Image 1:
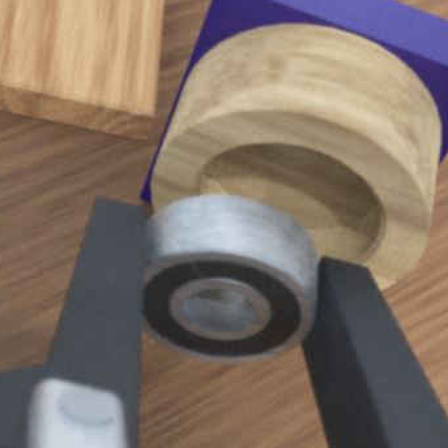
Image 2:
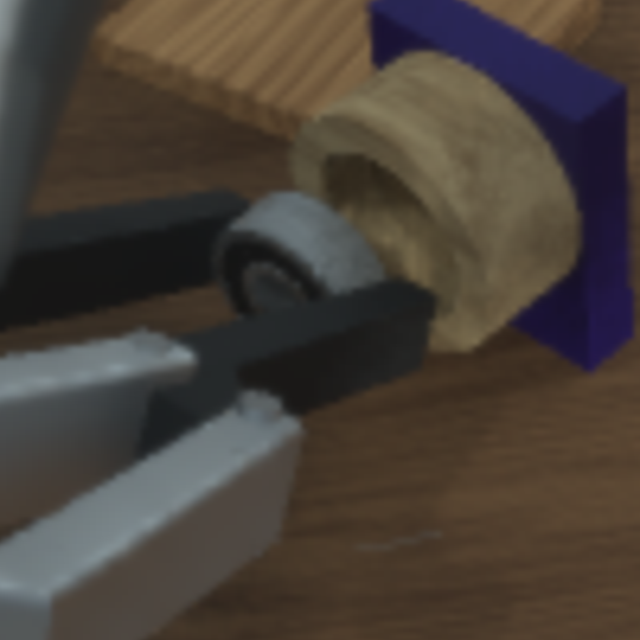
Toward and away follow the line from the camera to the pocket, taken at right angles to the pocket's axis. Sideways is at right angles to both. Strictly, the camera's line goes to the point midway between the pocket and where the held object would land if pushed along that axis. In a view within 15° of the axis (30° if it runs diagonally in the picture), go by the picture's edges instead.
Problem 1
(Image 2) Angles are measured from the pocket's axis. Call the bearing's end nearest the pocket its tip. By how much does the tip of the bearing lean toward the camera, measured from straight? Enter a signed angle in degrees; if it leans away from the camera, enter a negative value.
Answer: -6°
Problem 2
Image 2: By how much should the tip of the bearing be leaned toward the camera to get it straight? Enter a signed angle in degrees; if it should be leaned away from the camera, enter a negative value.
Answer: 6°
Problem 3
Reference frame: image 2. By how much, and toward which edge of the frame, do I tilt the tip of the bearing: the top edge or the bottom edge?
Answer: 4° toward the bottom edge
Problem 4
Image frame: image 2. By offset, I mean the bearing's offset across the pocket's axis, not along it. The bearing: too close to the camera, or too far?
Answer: Too far
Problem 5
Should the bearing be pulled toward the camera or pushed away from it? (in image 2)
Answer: pulled
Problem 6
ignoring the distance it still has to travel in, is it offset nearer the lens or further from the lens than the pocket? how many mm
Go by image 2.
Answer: further from the lens, 6.3 mm
